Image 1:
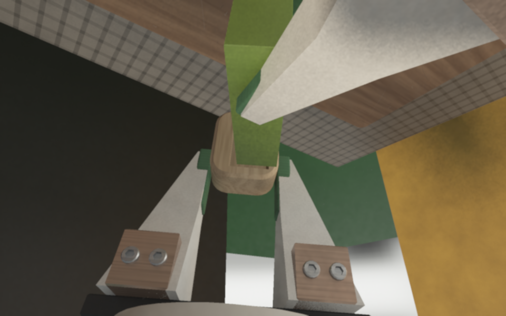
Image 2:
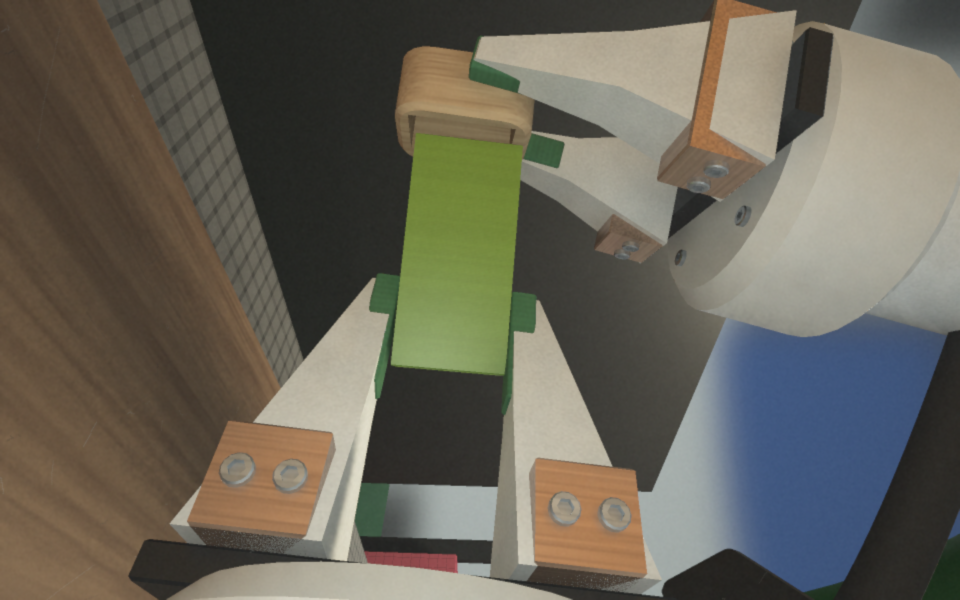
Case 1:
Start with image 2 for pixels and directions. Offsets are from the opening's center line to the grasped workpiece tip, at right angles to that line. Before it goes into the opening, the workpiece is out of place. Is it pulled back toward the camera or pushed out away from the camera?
Pulled back
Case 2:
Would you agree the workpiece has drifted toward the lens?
Yes
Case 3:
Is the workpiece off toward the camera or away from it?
toward
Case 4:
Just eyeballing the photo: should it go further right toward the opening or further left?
It should go further left.
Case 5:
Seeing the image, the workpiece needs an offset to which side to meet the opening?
The left
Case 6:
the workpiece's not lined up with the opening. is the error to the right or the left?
to the right
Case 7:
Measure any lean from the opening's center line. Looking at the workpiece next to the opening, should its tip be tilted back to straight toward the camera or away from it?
Its tip should be tilted back away from the camera.
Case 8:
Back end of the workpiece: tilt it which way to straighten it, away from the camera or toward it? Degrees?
Toward the camera, 4°
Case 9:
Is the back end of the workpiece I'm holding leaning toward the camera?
No.
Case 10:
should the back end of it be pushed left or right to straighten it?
left
